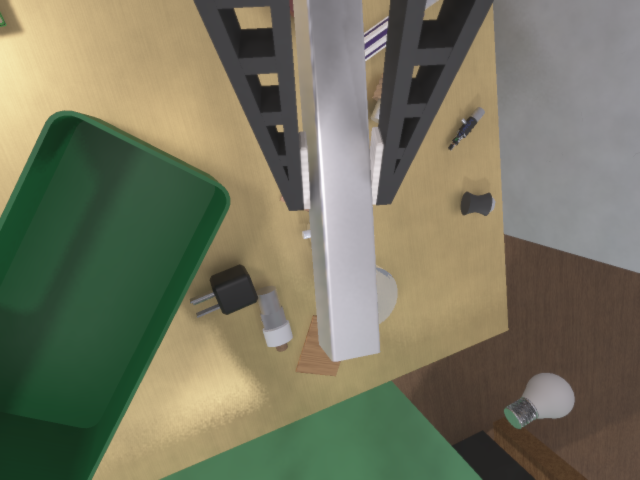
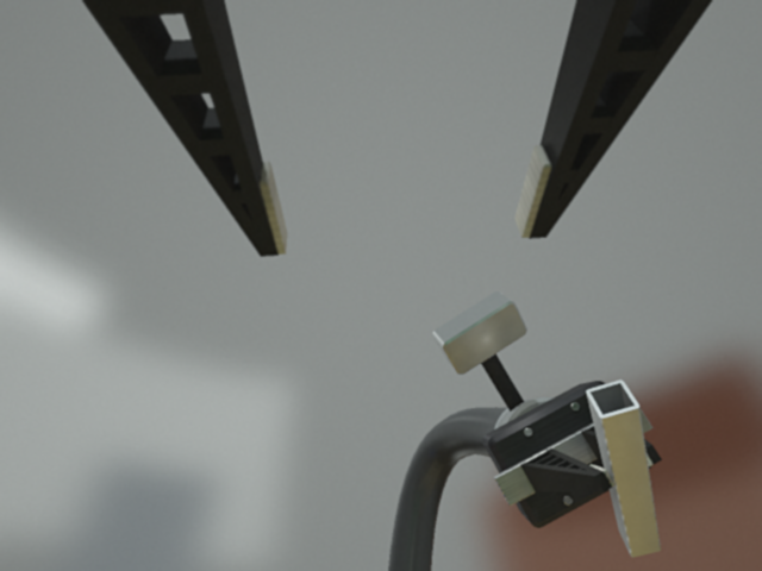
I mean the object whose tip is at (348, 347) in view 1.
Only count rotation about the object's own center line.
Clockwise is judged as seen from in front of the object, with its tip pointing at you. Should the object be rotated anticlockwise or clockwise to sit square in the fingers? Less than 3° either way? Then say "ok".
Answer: Anticlockwise
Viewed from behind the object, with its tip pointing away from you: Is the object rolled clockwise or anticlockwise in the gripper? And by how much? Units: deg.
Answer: Anticlockwise, 14°
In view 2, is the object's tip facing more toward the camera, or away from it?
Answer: Toward
